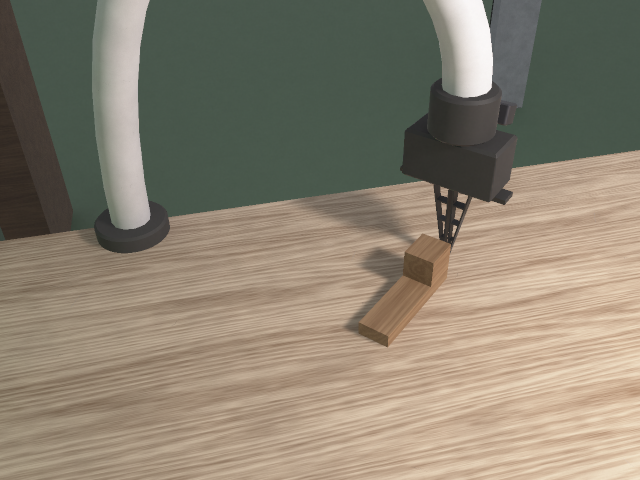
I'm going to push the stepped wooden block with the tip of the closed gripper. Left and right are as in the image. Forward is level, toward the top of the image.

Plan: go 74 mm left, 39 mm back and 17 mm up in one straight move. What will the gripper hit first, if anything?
The stepped wooden block
